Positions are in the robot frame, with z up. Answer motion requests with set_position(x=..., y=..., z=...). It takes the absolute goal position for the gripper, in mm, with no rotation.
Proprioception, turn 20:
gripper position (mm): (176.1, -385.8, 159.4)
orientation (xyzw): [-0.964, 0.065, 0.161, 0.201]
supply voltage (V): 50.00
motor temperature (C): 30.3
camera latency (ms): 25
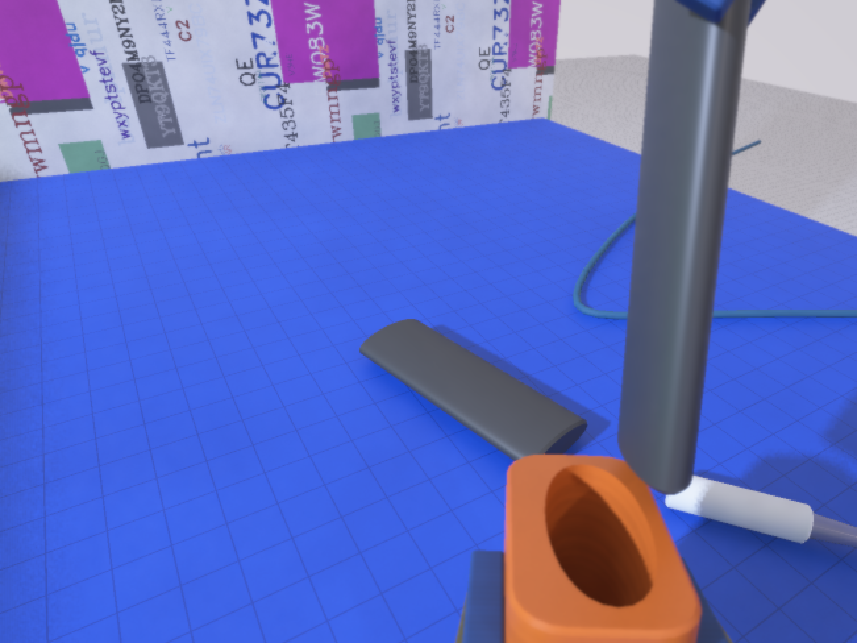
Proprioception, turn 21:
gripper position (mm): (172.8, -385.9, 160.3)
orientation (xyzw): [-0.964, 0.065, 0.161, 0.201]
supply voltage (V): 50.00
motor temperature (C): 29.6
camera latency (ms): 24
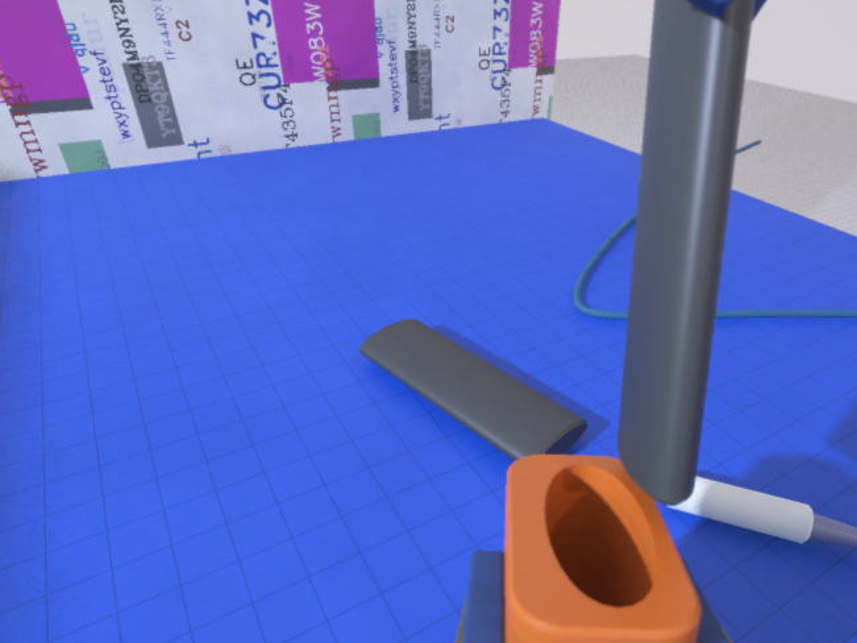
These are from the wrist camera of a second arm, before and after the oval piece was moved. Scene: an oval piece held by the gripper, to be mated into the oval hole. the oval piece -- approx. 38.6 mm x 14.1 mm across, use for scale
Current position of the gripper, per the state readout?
(172.8, -385.9, 160.3)
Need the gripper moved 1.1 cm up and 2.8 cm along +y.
set_position(x=172.8, y=-357.9, z=171.3)
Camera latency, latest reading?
24 ms
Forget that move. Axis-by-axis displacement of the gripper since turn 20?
(-3.3, -0.1, 0.9)
